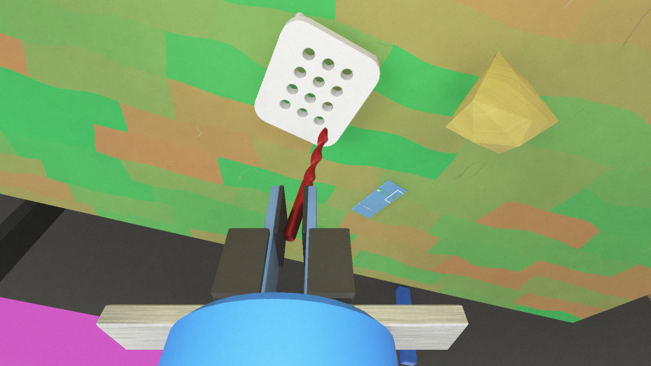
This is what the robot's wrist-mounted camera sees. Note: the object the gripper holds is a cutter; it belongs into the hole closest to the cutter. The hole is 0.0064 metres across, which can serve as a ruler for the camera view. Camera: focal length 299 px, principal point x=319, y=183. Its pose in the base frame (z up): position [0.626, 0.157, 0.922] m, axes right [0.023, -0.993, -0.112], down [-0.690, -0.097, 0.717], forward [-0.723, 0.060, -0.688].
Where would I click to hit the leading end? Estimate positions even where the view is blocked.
x=325, y=131
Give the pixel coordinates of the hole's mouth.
x=327, y=107
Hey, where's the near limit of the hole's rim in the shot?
x=328, y=102
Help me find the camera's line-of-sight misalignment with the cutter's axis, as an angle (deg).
42
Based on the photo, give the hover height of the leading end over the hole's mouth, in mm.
21.9
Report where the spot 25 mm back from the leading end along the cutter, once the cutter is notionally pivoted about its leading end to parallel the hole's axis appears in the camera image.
x=320, y=163
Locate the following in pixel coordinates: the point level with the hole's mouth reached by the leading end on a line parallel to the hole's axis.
x=329, y=108
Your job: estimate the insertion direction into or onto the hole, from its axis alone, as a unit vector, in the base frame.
[0.00, 0.00, -1.00]
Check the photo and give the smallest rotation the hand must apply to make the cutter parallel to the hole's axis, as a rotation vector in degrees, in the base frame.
[7, 4, 0]
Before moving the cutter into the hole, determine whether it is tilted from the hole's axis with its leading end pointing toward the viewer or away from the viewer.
Toward
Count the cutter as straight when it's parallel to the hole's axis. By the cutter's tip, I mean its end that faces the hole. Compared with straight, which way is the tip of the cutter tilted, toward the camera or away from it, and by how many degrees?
Toward the camera, 5°
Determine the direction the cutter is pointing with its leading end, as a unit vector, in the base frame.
[0.07, -0.12, -0.99]
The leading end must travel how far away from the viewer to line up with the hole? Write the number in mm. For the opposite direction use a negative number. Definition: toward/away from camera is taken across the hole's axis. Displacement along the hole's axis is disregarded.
-0.7
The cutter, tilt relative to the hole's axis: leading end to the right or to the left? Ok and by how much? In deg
7° right
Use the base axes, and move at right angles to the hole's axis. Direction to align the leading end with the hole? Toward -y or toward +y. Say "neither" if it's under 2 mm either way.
neither
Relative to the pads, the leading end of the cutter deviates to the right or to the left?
Right
